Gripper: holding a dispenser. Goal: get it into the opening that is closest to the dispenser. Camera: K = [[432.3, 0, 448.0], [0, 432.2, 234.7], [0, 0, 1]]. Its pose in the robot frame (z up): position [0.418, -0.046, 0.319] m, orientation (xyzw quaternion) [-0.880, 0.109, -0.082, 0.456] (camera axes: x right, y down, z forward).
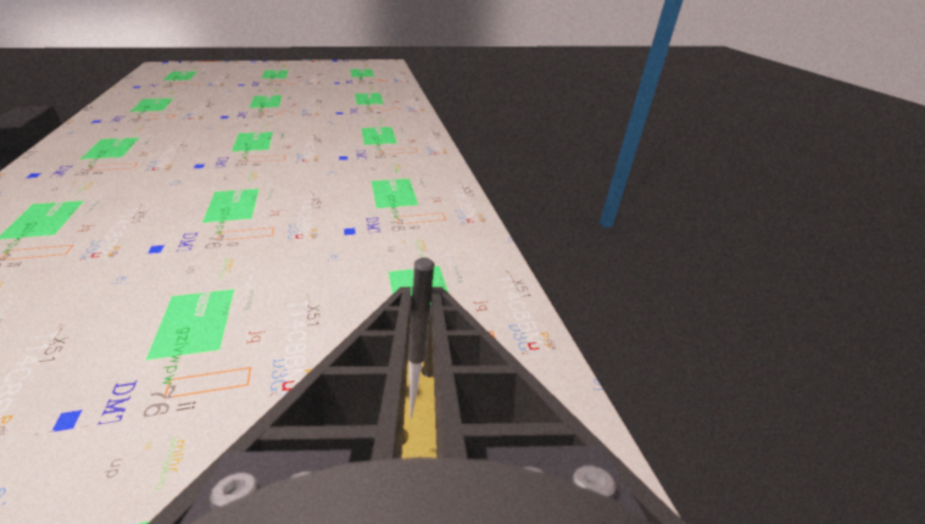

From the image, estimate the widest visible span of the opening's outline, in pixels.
20 px

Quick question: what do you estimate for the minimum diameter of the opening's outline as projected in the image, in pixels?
18 px

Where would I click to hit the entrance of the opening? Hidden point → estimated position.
[399, 436]

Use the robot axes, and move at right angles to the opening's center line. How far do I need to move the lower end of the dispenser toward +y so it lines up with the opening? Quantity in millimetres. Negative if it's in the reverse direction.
6.0

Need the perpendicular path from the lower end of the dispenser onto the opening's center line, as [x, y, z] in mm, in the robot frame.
[-5.3, 6.0, 0.0]

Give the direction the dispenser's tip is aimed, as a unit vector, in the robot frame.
[-0.05, 0.01, -1.00]

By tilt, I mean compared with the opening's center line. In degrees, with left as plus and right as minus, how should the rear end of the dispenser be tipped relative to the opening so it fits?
+3°

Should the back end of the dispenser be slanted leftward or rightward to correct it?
It should be slanted leftward.

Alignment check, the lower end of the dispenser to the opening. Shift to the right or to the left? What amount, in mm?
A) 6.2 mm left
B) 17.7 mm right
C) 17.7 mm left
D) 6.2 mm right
A

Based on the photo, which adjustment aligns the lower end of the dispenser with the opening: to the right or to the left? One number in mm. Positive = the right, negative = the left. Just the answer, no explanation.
-6.2

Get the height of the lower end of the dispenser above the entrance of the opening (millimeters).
24.6 mm

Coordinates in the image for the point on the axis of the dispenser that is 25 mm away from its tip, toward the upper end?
[414, 384]

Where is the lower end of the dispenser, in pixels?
[411, 417]

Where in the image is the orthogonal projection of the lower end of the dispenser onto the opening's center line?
[398, 408]

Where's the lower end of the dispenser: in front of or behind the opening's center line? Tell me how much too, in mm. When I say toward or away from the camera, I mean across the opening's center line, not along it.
In front, 5.1 mm

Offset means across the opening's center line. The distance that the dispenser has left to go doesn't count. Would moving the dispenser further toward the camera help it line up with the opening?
No

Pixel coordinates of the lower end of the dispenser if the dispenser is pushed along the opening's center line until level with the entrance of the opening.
[411, 445]
